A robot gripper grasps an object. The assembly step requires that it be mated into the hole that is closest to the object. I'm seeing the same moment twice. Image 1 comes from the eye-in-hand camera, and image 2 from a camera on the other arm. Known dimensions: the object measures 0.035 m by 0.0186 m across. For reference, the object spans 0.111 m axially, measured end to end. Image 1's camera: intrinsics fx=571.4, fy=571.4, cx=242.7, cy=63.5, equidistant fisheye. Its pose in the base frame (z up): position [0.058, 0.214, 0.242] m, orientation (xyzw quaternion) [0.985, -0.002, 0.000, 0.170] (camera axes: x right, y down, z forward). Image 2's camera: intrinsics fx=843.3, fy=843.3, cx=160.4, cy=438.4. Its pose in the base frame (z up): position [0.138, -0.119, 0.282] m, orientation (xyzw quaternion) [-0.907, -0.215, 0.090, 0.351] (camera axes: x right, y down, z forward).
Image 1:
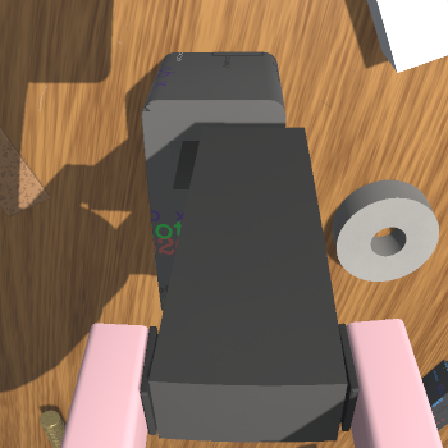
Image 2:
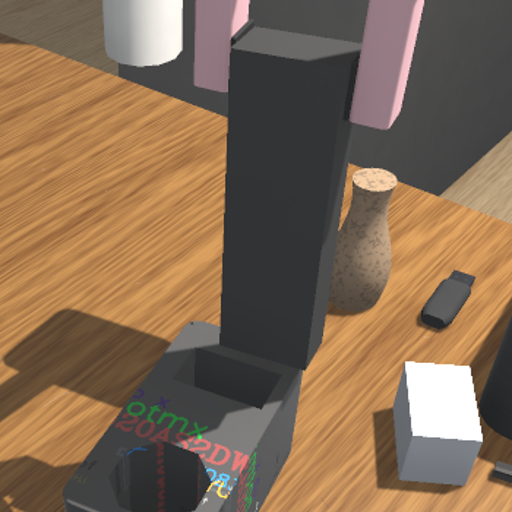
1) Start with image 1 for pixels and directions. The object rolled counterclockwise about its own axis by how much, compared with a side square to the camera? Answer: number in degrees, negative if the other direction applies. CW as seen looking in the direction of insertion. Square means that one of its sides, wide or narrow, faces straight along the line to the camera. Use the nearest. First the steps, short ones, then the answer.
Across its leading end, its midline runs from [203, 151] to [303, 151]
Square to the camera, that would run from [203, 150] to [303, 152]
So it's rolled about 1° counterclockwise
Answer: 1

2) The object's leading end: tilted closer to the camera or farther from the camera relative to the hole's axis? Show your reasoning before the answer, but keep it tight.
Leading end at [253, 151]
50 mm back along its center line: [251, 234]
If it were straight, that would be at [256, 238]
The difference has a component of 4.0 px closer to the camera
At about 2.91 px/mm, that's 4.0 / 2.91 = 1.4 mm
Its back end leans asin(1.4 / 50) = 2° that way, so its leading end points farther from the camera
Answer: farther

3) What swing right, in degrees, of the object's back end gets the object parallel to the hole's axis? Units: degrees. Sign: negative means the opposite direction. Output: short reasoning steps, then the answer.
Leading end at [253, 151]
50 mm back along its center line: [251, 234]
If it were straight, that would be at [256, 238]
The difference has a component of 4.7 px left
At about 3.69 px/mm, that's 4.7 / 3.69 = 1.3 mm
Its back end leans asin(1.3 / 50) = 1° that way, so its leading end points right
Answer: 1

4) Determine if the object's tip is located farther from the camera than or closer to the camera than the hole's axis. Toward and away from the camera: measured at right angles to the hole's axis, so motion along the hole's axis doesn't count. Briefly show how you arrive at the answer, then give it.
Image 1: leading end at [253, 151], hole at [220, 165]
Image 2: leading end at [270, 343], hole at [227, 376]
Let g be the gap along the axis, d the offset away from image 1's camera, and s the offset to the right in image 1
s ≈ 11.8 mm
In image 1 it looks -5.8 mm out along the axis: 0.5 g + 0.87 d - 0.05 s = -5.8
In image 2 it looks 13.7 mm out along the axis: 0.73 g - 0.63 d - 0.27 s = 13.7
Solving: g = 12.0 mm, d = -12.9 mm
Answer: closer
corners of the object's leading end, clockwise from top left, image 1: [202, 126], [304, 127], [302, 174], [204, 174]
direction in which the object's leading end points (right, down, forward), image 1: [0.03, -0.31, 0.95]
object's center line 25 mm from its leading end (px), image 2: [275, 290]
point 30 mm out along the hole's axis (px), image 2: [231, 317]
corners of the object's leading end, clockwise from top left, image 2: [238, 318], [322, 342], [305, 370], [219, 345]
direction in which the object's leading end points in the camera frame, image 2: [0.02, 0.70, 0.71]
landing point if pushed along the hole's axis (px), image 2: [268, 366]
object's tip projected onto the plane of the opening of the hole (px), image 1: [253, 136]

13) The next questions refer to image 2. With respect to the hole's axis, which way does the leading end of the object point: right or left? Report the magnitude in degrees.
1 degree right
